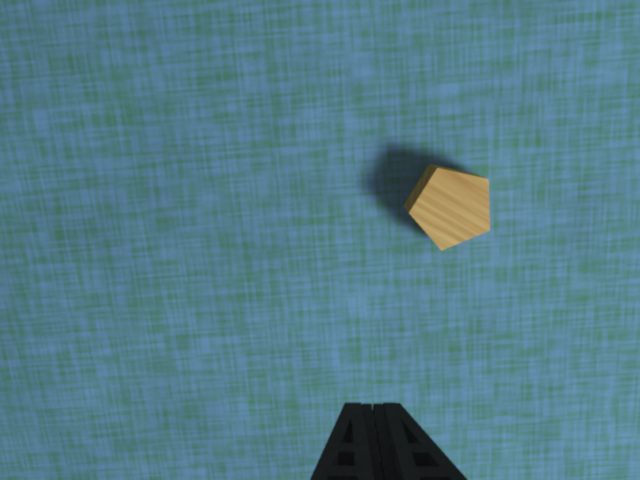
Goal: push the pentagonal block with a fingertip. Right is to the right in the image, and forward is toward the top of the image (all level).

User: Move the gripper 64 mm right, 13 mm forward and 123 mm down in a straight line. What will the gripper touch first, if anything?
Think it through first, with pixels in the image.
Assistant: Path of the gripper's tip: (371, 426) to (497, 237)
Height above the table: 155 mm to 33 mm
Nothing is in the way.
Answer: Nothing
